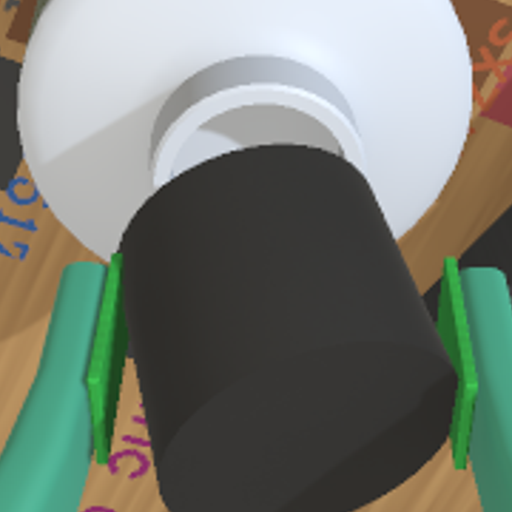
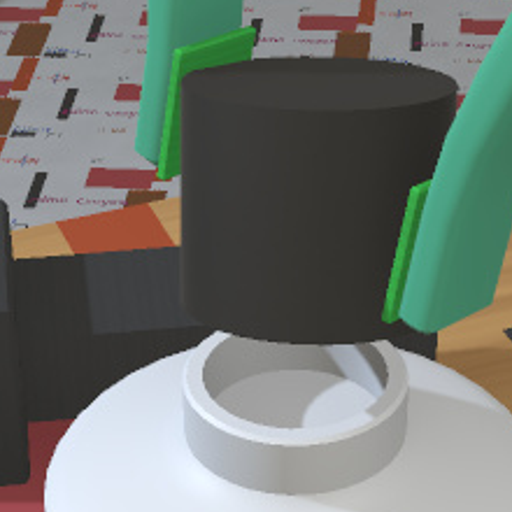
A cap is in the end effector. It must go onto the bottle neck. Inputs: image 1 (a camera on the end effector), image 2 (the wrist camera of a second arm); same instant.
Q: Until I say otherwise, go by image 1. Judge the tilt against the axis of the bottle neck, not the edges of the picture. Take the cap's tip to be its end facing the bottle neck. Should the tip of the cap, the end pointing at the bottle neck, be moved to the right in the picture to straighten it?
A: Yes
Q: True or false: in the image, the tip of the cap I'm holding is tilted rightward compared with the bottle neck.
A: False
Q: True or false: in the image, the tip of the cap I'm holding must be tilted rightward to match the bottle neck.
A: True
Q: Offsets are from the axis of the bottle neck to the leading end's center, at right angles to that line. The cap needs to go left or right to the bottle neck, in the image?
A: Right
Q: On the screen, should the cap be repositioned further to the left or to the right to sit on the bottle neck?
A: It should be repositioned further to the right.
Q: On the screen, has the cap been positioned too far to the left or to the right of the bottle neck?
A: It has been positioned too far to the left.
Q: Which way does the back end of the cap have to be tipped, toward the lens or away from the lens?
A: Toward the lens
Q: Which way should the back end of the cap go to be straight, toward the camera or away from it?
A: Toward the camera, by 14°.
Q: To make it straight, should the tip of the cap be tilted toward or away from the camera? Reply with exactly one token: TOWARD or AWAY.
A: AWAY
